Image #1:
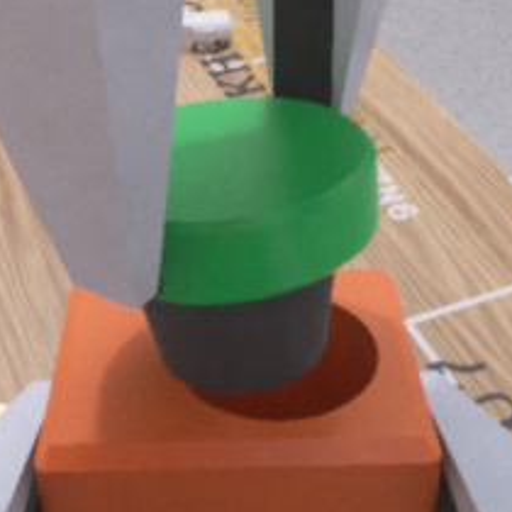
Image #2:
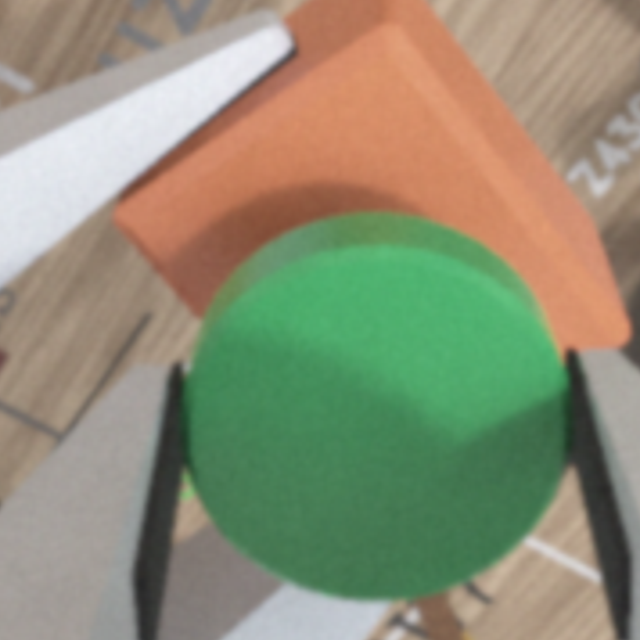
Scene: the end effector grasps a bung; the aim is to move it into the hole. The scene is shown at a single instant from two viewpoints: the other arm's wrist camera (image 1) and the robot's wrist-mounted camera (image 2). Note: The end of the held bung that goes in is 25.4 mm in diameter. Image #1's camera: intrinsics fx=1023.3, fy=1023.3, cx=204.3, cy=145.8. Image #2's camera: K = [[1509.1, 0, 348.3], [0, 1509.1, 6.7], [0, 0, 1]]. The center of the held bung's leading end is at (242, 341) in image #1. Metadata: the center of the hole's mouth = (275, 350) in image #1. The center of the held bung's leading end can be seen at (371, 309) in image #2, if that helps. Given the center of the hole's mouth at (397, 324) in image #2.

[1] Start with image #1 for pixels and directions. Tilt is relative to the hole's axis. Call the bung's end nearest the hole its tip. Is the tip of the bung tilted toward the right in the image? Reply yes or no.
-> yes
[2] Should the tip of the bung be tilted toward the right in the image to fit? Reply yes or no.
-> no
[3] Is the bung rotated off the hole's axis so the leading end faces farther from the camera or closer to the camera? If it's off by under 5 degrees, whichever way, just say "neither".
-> neither
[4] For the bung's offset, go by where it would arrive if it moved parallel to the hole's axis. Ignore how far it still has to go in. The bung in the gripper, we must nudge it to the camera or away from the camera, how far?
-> Away from the camera, 0.6 mm.
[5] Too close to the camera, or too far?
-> Too close.
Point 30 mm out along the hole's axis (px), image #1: (274, 139)
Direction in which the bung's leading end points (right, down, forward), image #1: [0.11, 0.91, 0.40]
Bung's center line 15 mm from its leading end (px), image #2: (374, 375)
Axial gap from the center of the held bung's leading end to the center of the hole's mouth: 1.9 mm
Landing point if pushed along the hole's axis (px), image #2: (371, 300)
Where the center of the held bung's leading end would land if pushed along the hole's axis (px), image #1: (242, 353)
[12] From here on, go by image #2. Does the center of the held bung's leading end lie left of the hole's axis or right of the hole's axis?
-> Left
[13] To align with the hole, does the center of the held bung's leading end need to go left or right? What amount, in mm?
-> 2.7 mm right
